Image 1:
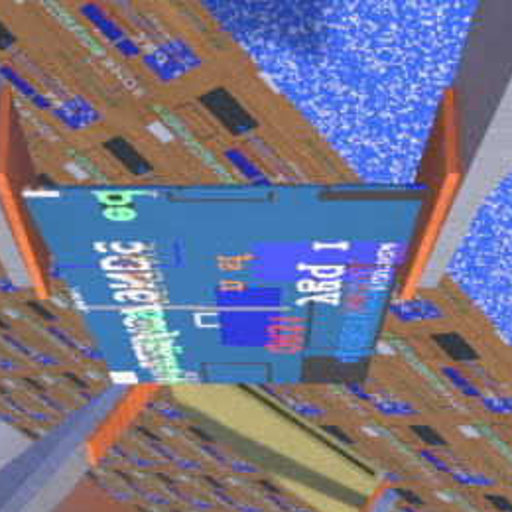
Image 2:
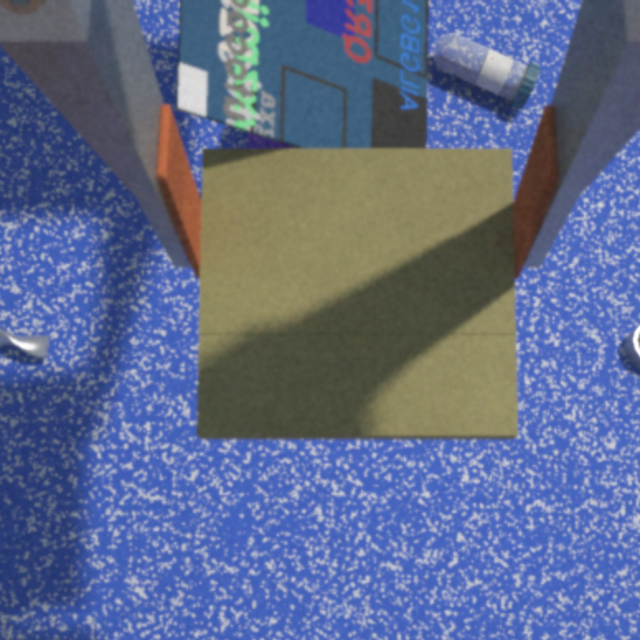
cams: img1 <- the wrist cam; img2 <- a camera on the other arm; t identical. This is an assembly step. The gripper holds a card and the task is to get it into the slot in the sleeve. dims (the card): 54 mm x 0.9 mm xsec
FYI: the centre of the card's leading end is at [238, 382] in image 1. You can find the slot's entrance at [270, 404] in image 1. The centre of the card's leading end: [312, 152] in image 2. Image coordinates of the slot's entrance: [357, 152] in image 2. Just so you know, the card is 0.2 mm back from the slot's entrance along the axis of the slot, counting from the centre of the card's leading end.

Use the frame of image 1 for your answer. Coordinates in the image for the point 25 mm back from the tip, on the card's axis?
[234, 342]
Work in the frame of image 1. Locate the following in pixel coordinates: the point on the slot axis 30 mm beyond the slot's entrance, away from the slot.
[270, 353]
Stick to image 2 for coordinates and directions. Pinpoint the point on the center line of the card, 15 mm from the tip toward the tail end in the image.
[314, 75]
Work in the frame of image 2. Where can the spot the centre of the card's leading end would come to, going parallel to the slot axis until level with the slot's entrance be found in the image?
[312, 152]
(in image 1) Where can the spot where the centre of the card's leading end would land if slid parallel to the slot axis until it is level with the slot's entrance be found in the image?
[238, 382]
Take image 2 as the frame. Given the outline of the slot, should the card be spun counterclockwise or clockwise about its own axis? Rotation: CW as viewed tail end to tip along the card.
Clockwise
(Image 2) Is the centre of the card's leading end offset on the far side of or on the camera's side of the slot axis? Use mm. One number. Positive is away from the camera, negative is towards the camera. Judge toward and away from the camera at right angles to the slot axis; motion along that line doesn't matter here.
0
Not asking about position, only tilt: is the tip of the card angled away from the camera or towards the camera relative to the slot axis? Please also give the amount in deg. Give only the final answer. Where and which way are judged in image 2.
1.6° away
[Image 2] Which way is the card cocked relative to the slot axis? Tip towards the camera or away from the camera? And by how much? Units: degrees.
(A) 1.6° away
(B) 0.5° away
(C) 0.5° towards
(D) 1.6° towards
A
